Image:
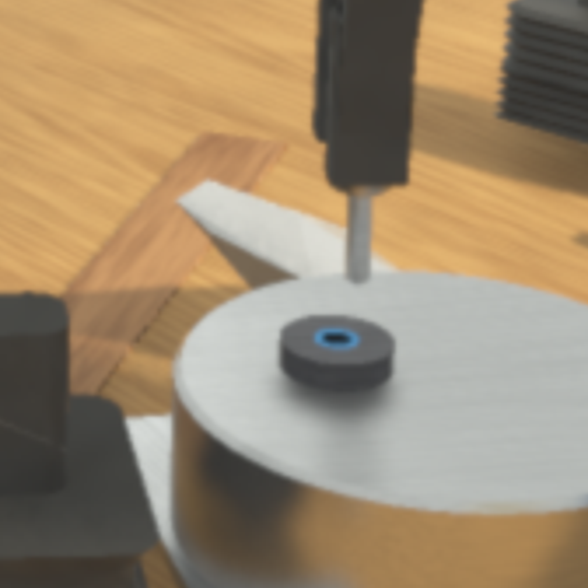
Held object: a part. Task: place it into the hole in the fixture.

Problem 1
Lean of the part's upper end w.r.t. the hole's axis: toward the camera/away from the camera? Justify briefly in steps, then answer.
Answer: If it were straight, the part would be seen about 65° from end-on
It's seen about 58° from end-on
Its upper end leans 65 - 58 = 7° toward the camera, so its tip points away from the camera
Answer: toward
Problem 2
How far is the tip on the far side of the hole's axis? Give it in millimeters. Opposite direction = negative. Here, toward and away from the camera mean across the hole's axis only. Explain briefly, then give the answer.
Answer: Tip at [357, 280], hole at [336, 338]
Gap along the axis ≈ 7.7 mm
Pushed straight in, it lands at [354, 323]
Its miss has a component of 16.3 px away from the camera
Scale that way ≈ 2.77 px/mm
Offset = 16.3 / 2.77 = 5.9 mm
Answer: +5.9
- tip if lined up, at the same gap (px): [339, 294]
